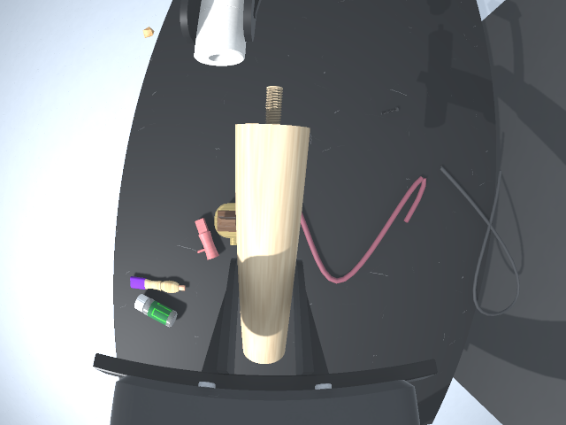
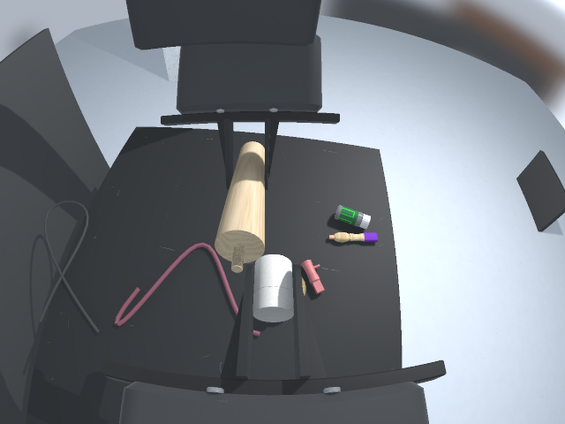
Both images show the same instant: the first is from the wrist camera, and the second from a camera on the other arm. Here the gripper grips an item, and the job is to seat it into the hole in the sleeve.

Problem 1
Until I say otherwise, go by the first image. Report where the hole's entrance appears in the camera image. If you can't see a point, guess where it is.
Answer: (219, 58)
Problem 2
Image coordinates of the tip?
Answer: (274, 87)
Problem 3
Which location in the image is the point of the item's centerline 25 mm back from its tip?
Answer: (271, 155)
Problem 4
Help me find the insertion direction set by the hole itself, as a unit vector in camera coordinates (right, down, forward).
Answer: [0.04, -0.98, -0.19]
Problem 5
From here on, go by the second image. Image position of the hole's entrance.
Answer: (273, 264)
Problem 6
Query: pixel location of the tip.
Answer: (236, 269)
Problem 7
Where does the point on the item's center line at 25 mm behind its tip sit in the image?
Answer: (241, 232)
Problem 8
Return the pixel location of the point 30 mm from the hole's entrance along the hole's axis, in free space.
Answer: (273, 214)
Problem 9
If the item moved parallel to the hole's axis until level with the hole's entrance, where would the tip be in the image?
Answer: (235, 279)
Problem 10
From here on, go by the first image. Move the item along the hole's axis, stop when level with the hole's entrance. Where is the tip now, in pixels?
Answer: (275, 72)
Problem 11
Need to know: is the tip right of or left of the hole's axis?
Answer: Right
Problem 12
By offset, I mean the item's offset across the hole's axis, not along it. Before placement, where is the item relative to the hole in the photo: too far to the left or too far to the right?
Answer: It's too far to the right.
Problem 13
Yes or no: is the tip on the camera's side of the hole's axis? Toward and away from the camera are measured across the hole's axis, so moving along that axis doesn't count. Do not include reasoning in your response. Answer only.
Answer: No
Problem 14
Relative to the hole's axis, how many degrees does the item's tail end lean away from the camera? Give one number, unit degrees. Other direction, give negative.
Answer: 4
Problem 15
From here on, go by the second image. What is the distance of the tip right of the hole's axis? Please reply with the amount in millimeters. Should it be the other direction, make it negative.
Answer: -16.7
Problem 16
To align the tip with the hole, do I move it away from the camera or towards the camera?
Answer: Towards
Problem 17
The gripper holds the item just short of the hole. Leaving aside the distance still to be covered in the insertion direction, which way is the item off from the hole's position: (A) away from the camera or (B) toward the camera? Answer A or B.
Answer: A
